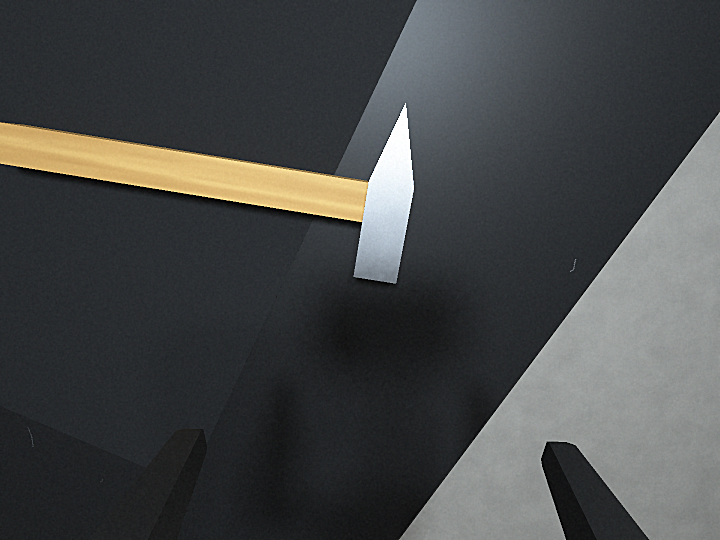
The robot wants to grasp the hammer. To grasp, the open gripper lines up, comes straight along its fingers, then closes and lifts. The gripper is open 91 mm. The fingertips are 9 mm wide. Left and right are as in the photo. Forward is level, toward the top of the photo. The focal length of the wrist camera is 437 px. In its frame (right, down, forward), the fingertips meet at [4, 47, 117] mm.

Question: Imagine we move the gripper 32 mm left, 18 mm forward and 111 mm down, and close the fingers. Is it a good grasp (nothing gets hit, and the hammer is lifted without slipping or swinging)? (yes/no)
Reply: no
